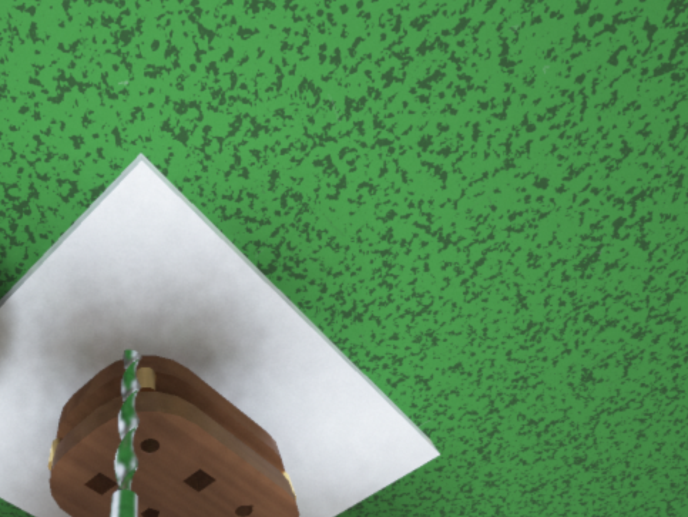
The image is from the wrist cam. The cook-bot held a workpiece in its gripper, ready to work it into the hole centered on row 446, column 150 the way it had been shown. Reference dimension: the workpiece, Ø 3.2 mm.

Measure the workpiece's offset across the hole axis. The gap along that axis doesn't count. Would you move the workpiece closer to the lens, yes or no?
No

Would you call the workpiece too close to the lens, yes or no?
Yes

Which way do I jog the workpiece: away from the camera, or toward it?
away

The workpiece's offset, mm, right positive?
-2.8 mm

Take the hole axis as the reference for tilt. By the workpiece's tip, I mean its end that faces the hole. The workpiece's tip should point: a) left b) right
a

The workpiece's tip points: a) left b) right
b
